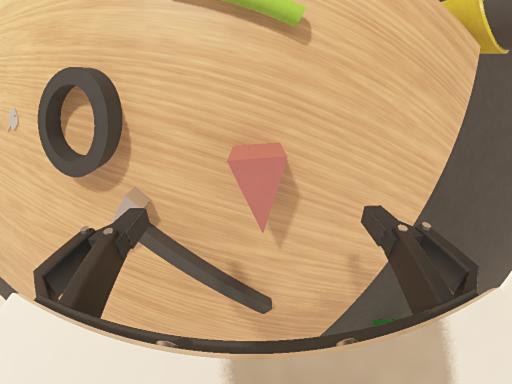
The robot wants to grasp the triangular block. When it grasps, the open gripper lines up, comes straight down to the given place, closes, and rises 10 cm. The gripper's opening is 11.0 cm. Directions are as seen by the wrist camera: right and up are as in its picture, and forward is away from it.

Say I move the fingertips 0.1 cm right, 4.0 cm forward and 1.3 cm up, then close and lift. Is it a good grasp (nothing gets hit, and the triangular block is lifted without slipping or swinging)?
No

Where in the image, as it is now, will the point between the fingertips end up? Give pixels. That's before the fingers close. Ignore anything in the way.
[256, 190]

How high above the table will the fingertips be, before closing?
5.1 cm

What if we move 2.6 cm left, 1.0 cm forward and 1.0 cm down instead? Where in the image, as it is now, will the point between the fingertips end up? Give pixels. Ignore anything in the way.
[206, 233]

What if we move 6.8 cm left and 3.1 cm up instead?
[129, 155]
